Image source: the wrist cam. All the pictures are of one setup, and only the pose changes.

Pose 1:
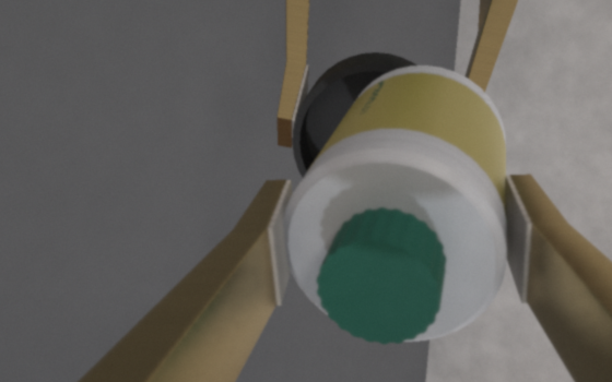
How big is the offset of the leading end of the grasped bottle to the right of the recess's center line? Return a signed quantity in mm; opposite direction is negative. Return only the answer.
+15.5

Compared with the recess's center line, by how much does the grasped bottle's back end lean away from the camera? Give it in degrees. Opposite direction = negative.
+5.8

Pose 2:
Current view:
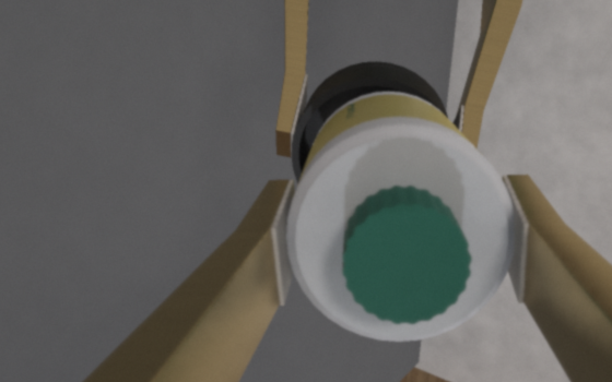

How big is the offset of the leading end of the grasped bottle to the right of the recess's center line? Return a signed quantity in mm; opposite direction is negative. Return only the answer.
+4.4

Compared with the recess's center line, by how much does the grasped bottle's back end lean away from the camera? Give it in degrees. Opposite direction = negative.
-9.4
